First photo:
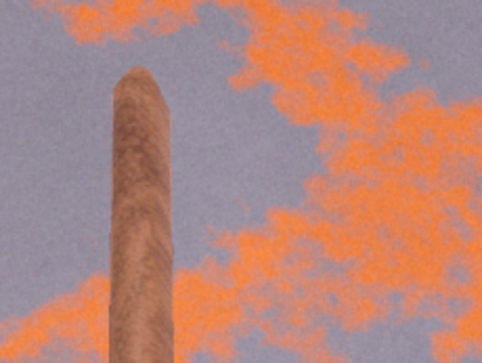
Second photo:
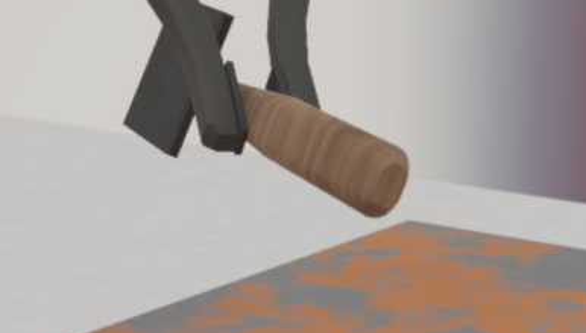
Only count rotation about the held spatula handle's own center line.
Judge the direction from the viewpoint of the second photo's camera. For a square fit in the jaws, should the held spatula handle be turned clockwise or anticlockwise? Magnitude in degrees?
20° anticlockwise
